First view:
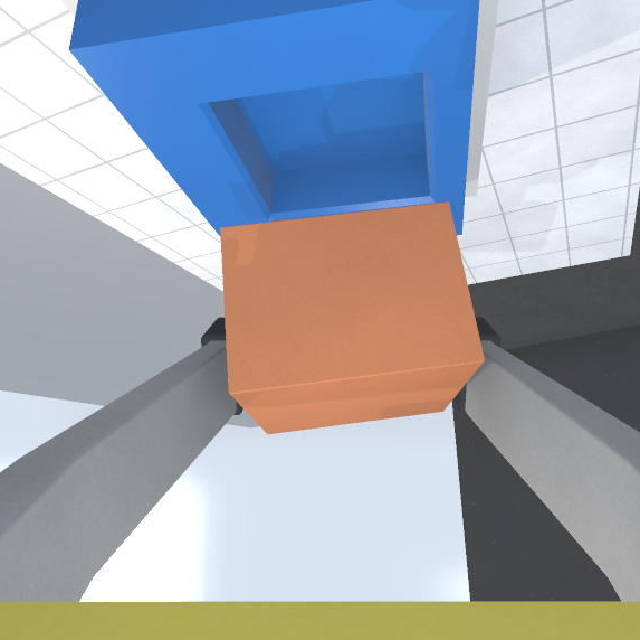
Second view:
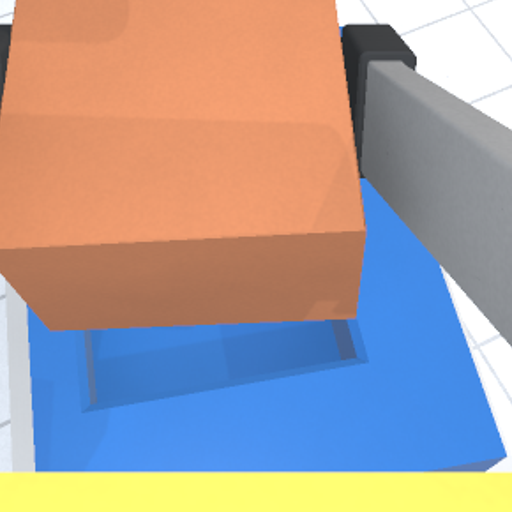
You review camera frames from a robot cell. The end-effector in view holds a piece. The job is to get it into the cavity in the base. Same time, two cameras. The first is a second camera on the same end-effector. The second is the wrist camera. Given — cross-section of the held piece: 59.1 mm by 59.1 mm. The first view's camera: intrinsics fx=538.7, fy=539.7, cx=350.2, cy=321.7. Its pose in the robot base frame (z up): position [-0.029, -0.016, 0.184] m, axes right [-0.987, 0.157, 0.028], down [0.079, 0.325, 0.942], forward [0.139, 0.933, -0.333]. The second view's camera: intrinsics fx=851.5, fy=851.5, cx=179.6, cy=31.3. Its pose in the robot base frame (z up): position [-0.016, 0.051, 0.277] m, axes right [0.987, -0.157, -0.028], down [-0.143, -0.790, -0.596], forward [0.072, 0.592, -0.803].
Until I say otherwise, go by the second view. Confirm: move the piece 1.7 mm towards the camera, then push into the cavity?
Not yet. That move goes the wrong way. Tilt the piece's tail end 6 deg right, pivoting on its leading end. Roll it 9 deg counterclockwise, as seen from its tail end. Move the piece 1.7 mm away from the camera. Then slide it straight in.
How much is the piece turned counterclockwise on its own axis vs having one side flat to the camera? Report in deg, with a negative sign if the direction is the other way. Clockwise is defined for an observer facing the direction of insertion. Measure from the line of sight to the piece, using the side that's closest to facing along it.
-13
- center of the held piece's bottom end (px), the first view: x=338, y=265
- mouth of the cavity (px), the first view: x=334, y=160
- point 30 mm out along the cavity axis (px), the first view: x=336, y=240
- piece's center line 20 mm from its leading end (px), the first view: x=346, y=326
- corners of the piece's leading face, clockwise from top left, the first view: x=220, y=226, x=448, y=200, x=421, y=292, x=257, y=312
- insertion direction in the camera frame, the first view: [-0.03, -0.94, 0.33]
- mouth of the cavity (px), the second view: x=201, y=249
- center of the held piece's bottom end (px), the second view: x=198, y=184
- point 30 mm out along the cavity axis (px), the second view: x=200, y=197
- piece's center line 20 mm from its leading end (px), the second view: x=186, y=140
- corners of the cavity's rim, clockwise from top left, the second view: x=67, y=158, x=294, y=124, x=358, y=355, x=89, y=402
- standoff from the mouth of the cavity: 39.6 mm
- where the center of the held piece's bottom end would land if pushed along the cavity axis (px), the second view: x=199, y=256
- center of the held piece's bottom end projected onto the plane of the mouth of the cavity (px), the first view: x=335, y=157
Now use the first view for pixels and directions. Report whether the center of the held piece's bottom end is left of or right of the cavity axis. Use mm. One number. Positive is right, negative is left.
+0.5
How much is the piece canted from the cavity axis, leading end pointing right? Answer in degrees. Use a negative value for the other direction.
-6
